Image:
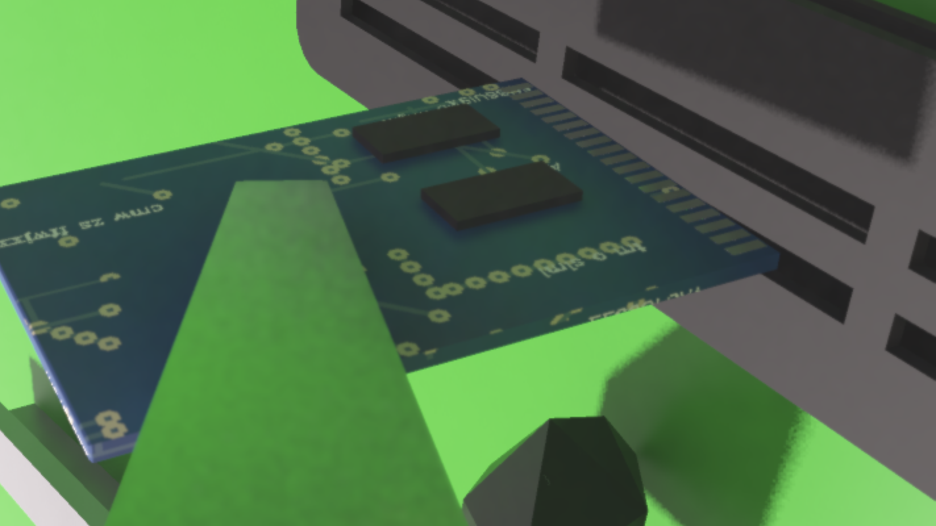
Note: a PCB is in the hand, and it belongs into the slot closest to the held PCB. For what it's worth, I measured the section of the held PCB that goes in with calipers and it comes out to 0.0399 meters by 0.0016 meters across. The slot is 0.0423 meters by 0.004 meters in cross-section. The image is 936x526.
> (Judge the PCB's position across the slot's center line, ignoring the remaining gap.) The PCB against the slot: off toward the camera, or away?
toward the camera
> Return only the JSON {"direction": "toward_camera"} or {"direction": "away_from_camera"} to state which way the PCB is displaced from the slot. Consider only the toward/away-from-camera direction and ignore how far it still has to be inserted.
{"direction": "toward_camera"}
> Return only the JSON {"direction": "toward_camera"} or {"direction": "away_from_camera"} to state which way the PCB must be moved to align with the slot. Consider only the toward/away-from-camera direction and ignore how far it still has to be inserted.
{"direction": "away_from_camera"}
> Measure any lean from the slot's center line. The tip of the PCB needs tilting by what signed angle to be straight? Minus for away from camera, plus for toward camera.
-7°
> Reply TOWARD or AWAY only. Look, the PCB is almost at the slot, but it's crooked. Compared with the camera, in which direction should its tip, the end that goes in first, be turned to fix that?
AWAY
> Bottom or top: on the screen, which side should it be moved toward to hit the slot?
top
